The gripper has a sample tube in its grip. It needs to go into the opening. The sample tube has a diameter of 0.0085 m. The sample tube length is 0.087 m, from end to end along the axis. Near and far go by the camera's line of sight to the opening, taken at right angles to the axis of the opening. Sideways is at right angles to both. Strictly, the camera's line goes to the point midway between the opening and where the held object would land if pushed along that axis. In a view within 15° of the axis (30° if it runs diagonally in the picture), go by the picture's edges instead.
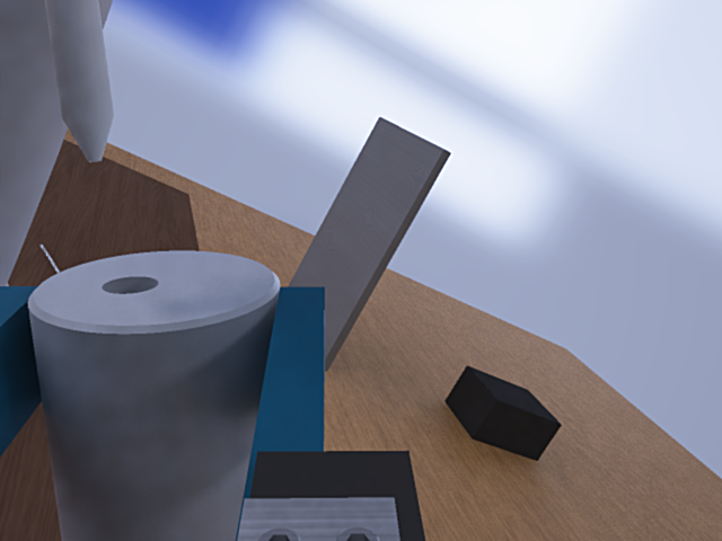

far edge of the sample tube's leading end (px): (94, 161)
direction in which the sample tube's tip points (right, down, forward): [0.09, 0.99, 0.12]
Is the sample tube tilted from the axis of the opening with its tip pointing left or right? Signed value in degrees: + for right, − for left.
2
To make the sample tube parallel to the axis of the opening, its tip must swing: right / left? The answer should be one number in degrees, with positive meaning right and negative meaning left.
-2
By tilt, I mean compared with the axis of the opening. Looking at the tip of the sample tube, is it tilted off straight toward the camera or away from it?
Toward
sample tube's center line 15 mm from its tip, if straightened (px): (85, 72)
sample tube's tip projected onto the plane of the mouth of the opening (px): (108, 298)
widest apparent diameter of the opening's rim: 57 px
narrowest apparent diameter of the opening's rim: 17 px
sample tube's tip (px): (94, 161)
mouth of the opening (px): (130, 284)
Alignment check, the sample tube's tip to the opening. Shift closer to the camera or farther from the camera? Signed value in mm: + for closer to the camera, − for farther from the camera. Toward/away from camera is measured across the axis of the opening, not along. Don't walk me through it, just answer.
-7.2
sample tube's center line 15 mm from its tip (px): (82, 74)
